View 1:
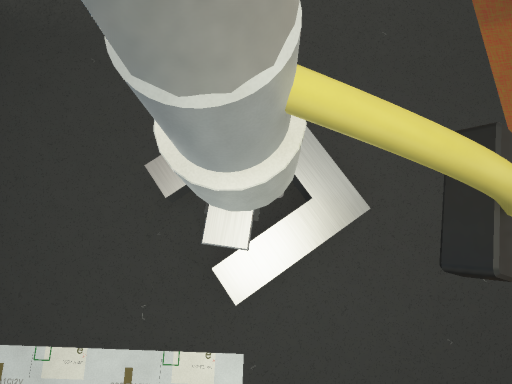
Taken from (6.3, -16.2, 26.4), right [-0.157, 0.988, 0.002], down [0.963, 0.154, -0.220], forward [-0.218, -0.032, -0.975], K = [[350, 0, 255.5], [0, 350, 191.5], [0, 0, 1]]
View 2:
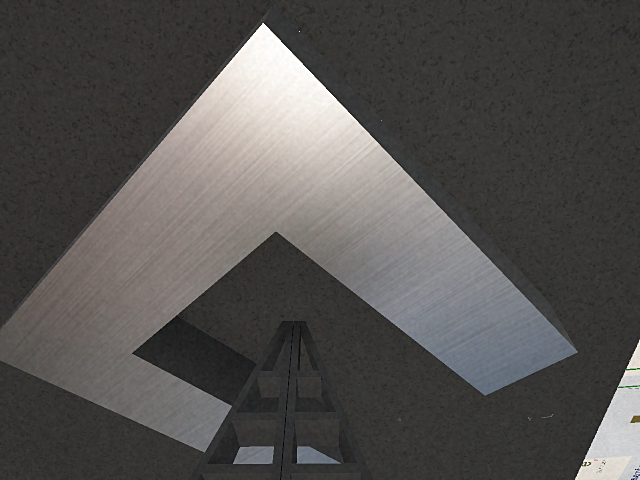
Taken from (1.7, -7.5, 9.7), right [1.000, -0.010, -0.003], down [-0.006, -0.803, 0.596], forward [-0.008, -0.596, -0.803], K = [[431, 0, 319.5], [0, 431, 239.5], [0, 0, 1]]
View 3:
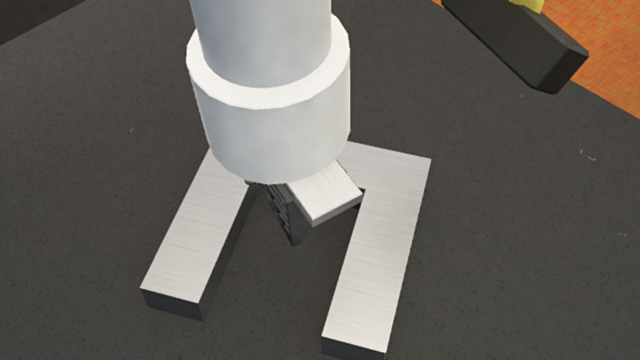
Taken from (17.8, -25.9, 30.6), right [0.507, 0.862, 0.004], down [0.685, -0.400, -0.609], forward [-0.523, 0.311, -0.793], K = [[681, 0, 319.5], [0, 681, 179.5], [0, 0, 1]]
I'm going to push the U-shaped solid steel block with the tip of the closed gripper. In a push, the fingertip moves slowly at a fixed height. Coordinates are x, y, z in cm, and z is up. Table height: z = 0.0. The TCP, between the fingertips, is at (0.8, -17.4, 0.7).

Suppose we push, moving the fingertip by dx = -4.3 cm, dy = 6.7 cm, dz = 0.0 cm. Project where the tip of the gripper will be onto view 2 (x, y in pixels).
(79, 111)

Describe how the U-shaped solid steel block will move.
It slides along with almost no turn.

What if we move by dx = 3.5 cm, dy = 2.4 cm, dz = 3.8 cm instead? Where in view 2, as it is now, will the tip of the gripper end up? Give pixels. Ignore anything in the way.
(455, 386)
